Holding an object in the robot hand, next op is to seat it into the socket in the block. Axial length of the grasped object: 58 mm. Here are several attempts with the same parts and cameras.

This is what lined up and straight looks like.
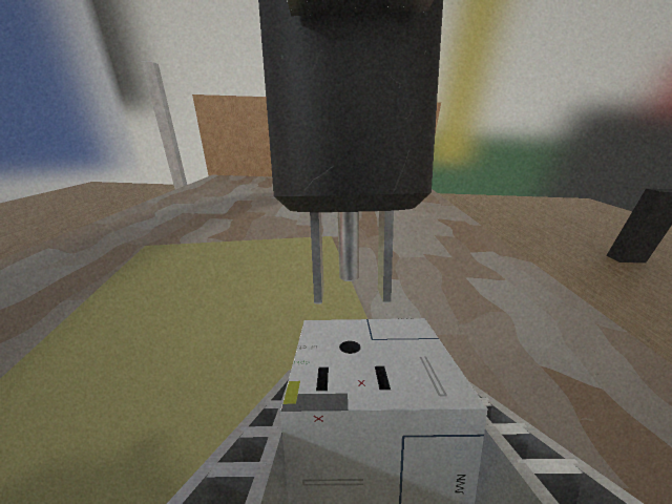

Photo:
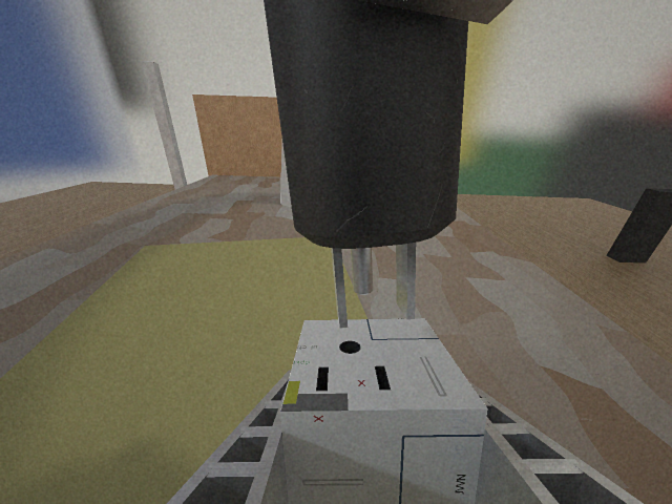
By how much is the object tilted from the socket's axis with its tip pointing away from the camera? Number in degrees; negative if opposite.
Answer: 5
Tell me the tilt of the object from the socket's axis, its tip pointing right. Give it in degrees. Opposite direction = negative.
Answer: 3
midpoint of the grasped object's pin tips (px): [368, 303]
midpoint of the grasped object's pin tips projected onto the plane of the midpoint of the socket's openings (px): [368, 363]
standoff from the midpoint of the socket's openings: 15 mm

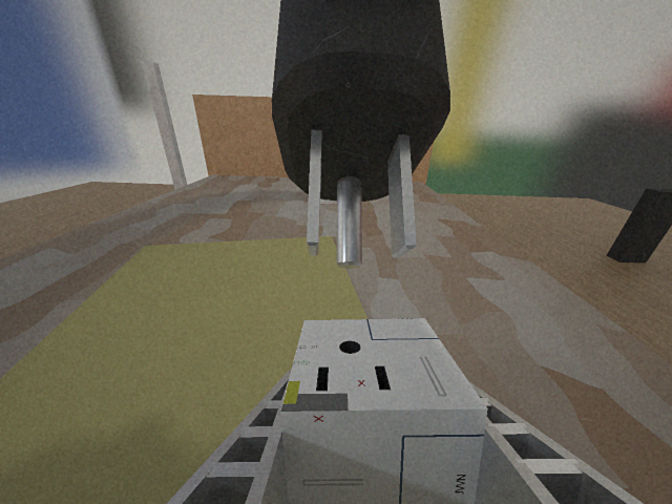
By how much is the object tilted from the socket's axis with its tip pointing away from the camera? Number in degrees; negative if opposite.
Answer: -27
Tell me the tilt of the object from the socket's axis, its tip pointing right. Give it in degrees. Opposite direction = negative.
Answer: 0
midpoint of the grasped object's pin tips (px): [353, 260]
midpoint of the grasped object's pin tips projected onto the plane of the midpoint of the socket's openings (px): [354, 406]
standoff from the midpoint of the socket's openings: 28 mm

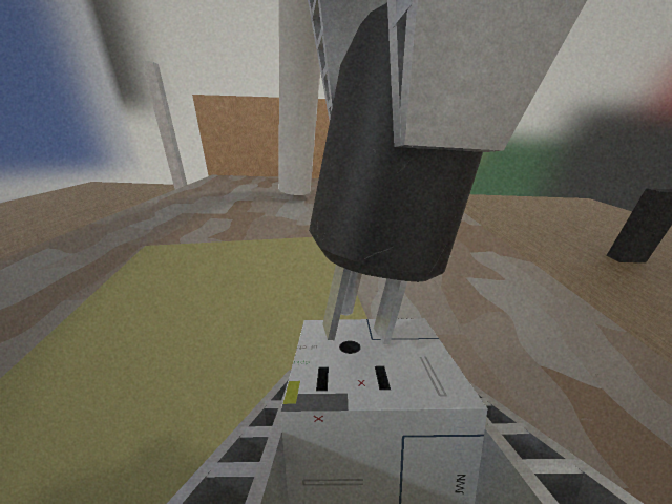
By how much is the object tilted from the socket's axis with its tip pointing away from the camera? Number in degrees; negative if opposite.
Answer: -1
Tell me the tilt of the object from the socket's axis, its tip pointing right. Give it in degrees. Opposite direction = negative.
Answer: -13
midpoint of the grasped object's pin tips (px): [349, 323]
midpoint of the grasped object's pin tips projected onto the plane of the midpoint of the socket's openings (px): [349, 349]
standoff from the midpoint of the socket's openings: 7 mm
